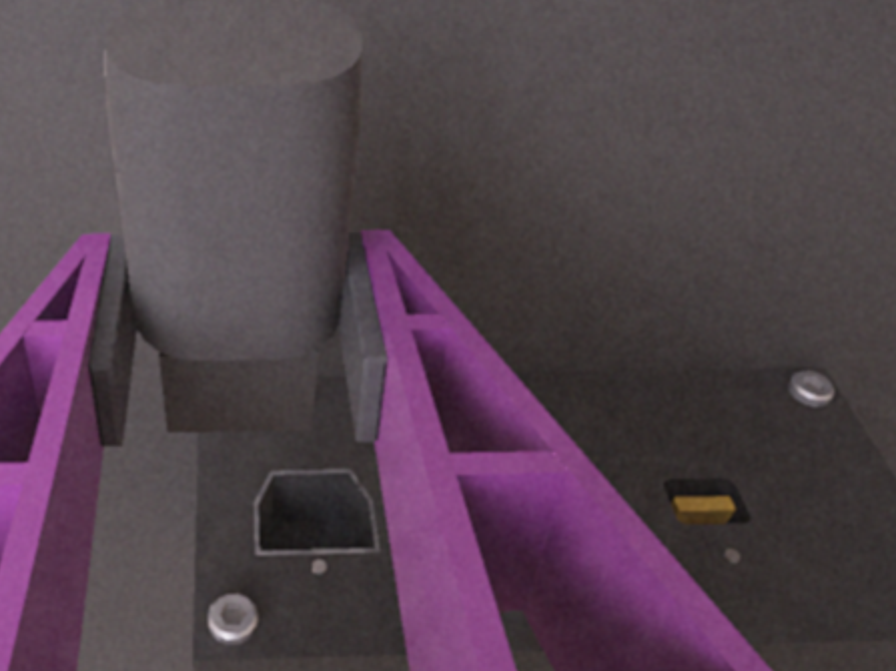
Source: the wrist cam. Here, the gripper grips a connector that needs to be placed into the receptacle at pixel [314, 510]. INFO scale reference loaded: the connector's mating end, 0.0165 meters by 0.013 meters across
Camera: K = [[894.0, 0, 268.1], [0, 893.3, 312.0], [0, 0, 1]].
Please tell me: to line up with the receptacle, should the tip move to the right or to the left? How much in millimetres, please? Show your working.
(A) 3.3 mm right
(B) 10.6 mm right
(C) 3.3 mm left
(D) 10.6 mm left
Tip at (238, 388), receptacle at (314, 510)
Gap along the axis ≈ 35.9 mm
Pushed straight in, it lands at (241, 548)
Its miss has a component of 71.0 px to the left
Scale that way ≈ 6.67 px/mm
Offset = 71.0 / 6.67 = 10.6 mm
So: B
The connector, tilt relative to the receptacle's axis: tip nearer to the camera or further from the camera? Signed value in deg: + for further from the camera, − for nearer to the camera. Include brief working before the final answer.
If it were straight, the connector would be seen about 41° from end-on
It's seen about 39° from end-on
Its rear end leans 41 - 39 = 2° nearer to the camera, so its tip points further from the camera
So: 2
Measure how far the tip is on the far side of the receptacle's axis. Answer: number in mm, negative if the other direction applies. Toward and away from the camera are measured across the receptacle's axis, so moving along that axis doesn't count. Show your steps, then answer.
Tip at (238, 388), receptacle at (314, 510)
Gap along the axis ≈ 35.9 mm
Pushed straight in, it lands at (241, 548)
Its miss has a component of 41.1 px nearer to the camera
Scale that way ≈ 5.81 px/mm
Offset = 41.1 / 5.81 = 7.1 mm
So: -7.1
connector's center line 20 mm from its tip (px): (237, 265)
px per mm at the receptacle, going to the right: 6.6
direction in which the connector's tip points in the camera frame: [-0.02, 0.70, 0.71]
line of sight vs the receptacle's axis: 33°
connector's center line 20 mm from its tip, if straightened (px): (236, 262)
